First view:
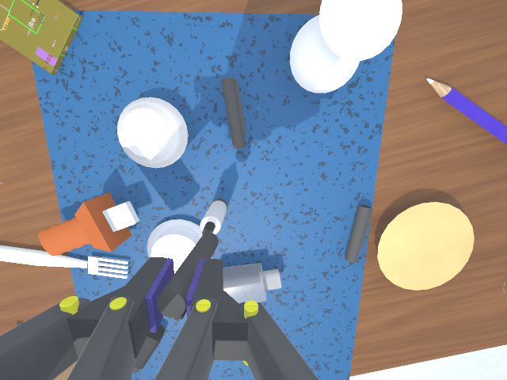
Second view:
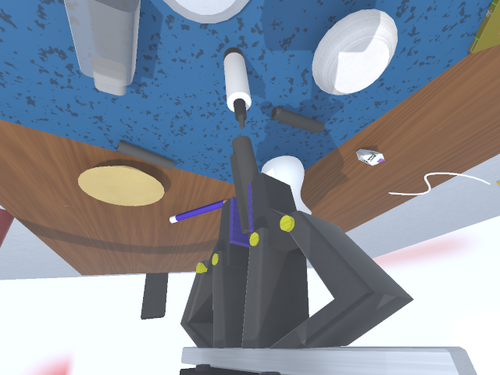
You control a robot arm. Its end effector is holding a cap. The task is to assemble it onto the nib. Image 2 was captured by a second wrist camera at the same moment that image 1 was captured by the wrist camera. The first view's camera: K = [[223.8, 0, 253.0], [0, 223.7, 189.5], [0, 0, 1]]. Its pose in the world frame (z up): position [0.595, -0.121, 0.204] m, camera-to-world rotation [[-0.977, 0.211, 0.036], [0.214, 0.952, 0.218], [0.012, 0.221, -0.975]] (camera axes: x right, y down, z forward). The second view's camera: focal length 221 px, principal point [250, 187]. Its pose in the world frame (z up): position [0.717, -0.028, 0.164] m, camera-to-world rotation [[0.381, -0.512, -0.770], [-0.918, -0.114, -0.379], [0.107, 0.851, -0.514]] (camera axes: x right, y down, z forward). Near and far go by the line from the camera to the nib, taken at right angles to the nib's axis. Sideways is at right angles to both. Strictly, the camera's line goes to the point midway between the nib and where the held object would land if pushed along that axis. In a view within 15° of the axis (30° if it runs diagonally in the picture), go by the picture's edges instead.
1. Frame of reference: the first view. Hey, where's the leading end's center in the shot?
[209, 240]

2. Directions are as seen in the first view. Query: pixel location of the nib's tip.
[204, 238]

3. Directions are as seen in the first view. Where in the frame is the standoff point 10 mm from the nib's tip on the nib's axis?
[201, 245]

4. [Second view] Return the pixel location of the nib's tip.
[242, 127]

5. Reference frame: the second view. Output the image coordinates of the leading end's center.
[241, 142]

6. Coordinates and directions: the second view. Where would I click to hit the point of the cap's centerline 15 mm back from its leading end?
[245, 162]

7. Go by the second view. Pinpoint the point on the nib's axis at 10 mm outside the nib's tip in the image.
[244, 140]

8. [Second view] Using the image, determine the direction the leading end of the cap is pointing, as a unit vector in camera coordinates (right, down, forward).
[-0.17, -0.82, 0.55]

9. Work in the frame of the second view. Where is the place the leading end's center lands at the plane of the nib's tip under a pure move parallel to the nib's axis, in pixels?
[240, 133]

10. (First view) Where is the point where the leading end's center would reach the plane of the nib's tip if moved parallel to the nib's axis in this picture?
[211, 236]

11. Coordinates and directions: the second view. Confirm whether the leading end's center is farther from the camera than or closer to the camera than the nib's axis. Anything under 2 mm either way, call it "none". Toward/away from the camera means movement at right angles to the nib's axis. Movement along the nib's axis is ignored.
Farther

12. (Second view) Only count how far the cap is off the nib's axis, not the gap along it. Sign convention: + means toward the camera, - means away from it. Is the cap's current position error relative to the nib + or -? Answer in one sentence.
The error is -.

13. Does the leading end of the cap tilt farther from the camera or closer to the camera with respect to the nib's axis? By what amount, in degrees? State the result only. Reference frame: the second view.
3° farther

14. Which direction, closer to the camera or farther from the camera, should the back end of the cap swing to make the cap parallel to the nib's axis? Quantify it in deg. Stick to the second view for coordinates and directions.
3° farther

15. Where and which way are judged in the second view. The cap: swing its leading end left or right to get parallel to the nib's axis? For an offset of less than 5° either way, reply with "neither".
neither

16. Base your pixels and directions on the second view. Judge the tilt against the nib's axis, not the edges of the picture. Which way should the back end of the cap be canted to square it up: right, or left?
It should be canted left.

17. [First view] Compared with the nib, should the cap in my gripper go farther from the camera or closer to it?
It should go farther from the camera.

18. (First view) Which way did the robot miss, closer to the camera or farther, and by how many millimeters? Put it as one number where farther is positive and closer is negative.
-3.4 mm
